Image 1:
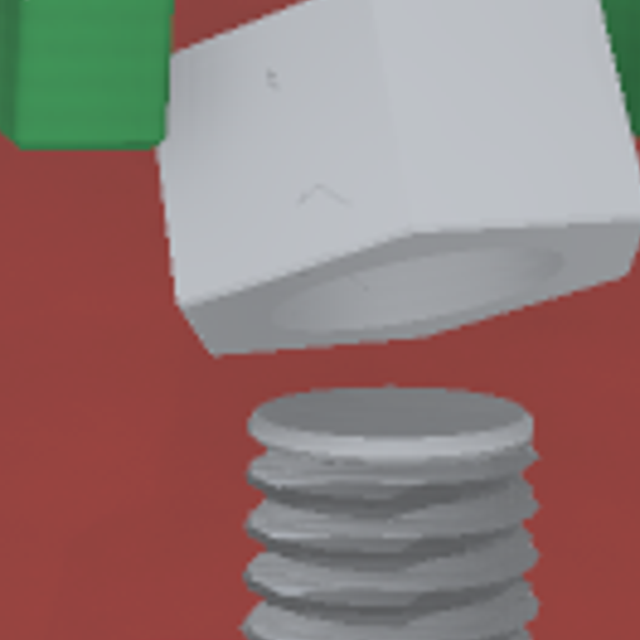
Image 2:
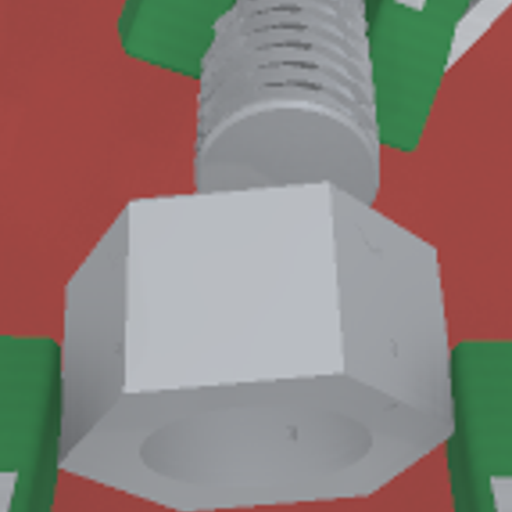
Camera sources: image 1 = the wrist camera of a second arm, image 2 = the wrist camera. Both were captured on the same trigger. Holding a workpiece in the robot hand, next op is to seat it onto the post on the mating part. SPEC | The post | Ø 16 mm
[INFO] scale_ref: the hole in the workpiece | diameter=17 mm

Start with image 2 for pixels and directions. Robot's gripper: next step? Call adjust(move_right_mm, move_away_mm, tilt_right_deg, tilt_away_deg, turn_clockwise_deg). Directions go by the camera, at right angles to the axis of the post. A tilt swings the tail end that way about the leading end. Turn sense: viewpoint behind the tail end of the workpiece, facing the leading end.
adjust(3.0, -3.3, -3, -21, 0)
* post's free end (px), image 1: (391, 410)
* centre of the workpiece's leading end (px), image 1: (418, 291)
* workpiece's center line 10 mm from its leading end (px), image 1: (387, 120)
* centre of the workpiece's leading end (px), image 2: (250, 263)
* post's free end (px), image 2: (287, 179)
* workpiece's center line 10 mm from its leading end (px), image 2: (254, 396)
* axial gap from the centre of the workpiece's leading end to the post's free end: 6 mm
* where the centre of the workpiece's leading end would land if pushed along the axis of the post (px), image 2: (251, 210)
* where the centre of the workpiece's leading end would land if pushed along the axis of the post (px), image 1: (418, 396)
